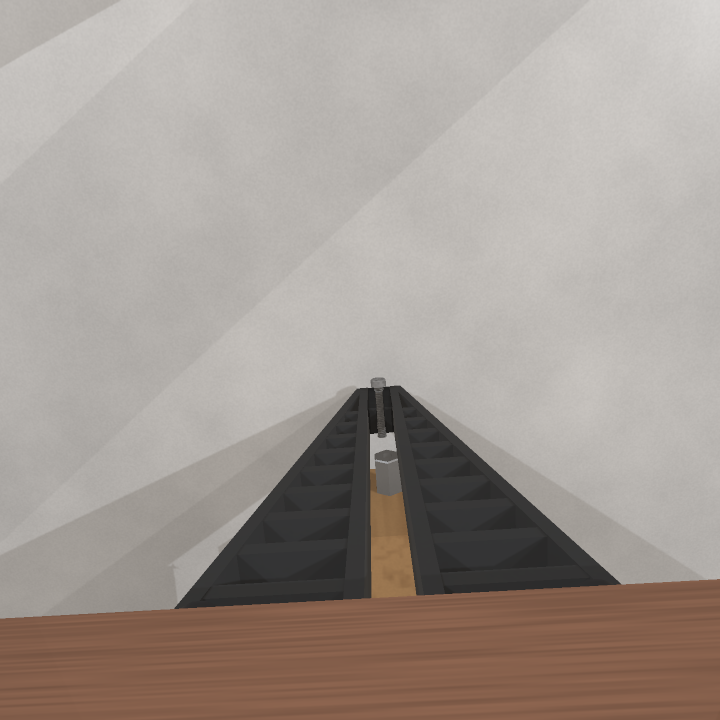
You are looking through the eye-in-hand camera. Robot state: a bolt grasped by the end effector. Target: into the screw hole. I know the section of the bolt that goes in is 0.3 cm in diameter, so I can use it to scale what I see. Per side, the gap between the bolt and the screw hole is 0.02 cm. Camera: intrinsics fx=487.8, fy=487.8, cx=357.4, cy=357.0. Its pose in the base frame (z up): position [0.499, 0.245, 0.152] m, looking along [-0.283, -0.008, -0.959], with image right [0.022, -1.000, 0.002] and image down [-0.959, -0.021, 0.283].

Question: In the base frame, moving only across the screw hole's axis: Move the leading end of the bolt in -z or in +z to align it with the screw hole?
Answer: +z
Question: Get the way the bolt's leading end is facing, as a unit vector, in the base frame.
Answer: [-0.99, -0.10, 0.08]
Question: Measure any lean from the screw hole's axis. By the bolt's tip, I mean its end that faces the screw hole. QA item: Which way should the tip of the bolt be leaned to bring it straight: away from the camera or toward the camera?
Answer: The tip should be leaned 5° away from the camera.
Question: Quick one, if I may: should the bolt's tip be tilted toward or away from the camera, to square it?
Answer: Away
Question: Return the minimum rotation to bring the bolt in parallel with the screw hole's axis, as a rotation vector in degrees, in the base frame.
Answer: [0, -5, 0]
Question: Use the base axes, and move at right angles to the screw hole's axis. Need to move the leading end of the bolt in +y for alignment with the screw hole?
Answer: No
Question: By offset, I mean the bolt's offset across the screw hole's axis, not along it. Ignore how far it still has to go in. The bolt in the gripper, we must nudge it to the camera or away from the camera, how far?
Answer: To the camera, 2.8 mm.
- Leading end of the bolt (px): (382, 436)
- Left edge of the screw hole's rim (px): (381, 455)
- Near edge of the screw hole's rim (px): (387, 458)
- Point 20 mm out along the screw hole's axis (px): (382, 395)
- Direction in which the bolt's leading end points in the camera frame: [0.08, 0.98, 0.21]
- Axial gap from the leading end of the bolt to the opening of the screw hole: 0.0053 m
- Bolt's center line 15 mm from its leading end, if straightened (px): (379, 392)
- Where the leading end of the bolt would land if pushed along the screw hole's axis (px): (383, 451)
